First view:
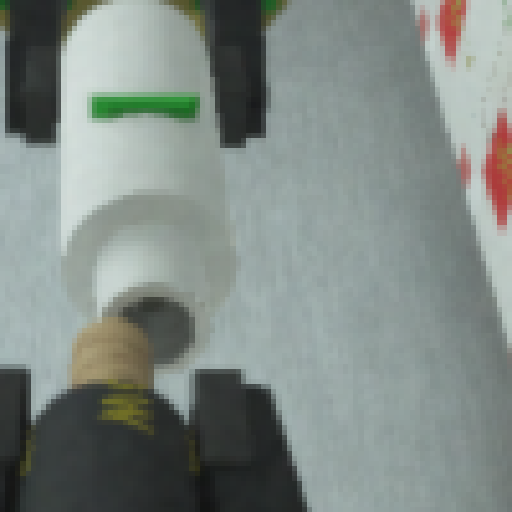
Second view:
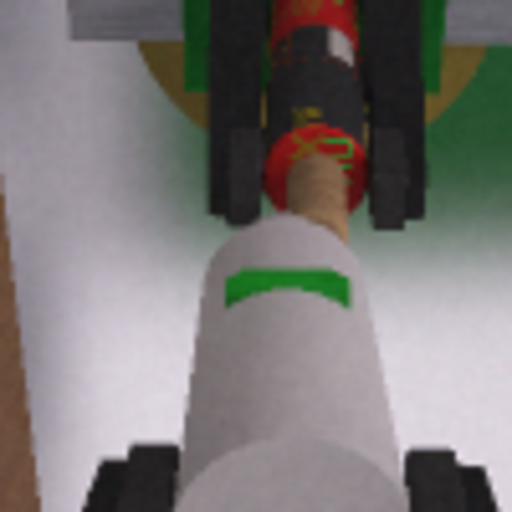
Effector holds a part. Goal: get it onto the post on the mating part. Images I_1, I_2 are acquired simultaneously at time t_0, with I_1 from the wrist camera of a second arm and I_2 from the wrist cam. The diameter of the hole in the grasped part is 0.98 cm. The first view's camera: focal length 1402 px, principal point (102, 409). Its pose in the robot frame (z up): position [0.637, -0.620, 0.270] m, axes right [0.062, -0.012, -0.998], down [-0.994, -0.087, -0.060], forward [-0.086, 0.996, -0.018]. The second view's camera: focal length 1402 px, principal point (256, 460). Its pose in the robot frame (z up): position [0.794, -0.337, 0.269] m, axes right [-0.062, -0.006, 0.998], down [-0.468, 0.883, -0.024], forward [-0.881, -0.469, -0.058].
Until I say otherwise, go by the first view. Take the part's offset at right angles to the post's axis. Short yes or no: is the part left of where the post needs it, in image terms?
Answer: No
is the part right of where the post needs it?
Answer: yes
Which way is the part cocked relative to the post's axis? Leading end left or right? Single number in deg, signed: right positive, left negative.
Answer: 1
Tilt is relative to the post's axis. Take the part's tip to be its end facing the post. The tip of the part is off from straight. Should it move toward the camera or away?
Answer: toward
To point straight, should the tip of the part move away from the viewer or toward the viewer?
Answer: toward
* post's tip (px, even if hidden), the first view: (111, 349)
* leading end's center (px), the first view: (154, 332)
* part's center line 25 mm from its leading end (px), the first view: (146, 225)
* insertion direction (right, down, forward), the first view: [-0.01, 0.51, -0.86]
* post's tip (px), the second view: (317, 241)
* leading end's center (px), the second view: (282, 257)
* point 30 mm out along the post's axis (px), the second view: (318, 349)
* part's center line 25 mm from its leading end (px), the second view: (284, 330)
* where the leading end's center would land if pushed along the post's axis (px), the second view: (282, 241)
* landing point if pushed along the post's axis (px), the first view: (154, 351)
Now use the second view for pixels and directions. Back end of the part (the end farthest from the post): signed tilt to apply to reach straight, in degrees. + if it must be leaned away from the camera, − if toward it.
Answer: 6°
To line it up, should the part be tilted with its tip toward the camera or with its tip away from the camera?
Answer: Tilt it 6° with its tip toward the camera.
